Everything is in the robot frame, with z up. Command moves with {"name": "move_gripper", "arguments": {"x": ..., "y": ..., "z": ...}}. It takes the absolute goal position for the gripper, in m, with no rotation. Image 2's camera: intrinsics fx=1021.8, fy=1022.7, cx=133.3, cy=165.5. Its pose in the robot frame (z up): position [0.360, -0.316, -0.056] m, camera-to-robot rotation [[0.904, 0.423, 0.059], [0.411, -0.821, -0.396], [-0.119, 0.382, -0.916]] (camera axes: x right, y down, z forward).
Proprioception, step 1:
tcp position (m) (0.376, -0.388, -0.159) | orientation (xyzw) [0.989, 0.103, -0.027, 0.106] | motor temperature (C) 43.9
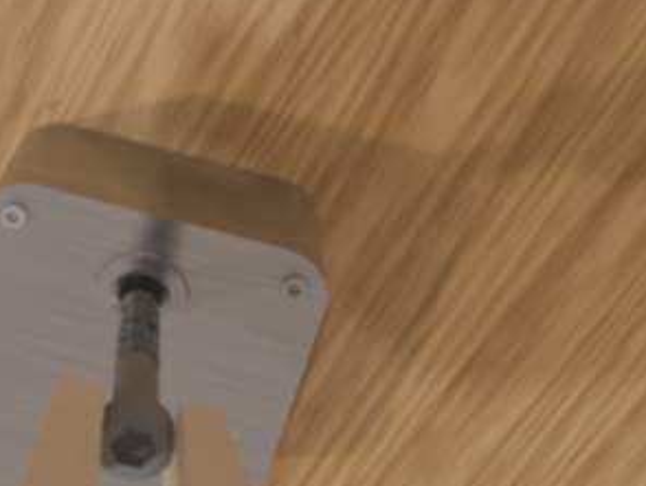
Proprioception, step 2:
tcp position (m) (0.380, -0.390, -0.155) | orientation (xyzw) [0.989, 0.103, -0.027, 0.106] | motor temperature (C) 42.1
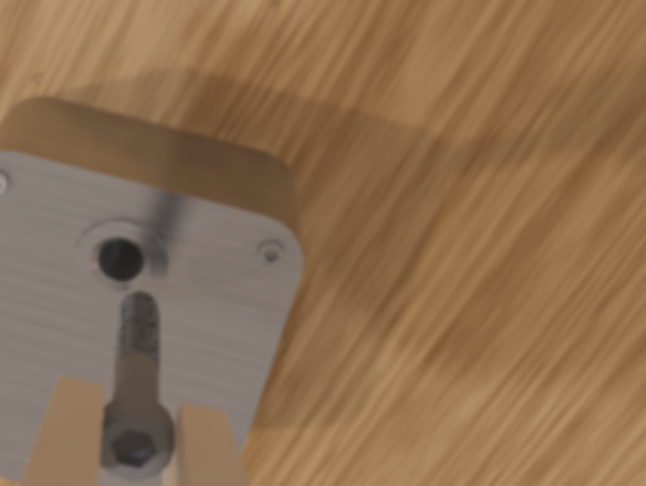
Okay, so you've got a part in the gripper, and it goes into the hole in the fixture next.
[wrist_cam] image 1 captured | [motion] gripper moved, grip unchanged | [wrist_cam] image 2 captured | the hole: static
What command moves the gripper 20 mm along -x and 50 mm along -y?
{"name": "move_gripper", "arguments": {"x": 0.360, "y": -0.440, "z": -0.155}}
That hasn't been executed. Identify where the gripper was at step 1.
(0.376, -0.388, -0.159)
